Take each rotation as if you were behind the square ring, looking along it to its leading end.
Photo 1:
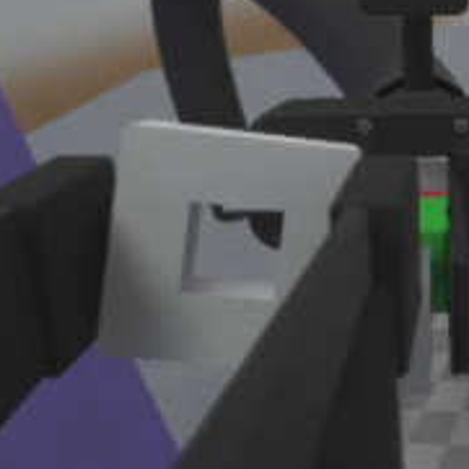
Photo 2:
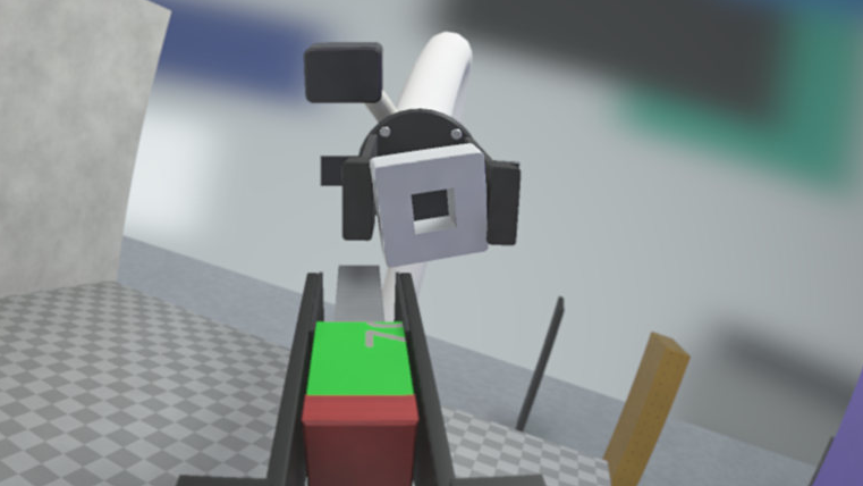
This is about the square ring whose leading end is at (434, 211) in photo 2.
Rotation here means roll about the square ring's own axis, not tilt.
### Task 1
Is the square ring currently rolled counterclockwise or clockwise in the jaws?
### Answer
Clockwise

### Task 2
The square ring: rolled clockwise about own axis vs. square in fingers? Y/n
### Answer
Yes
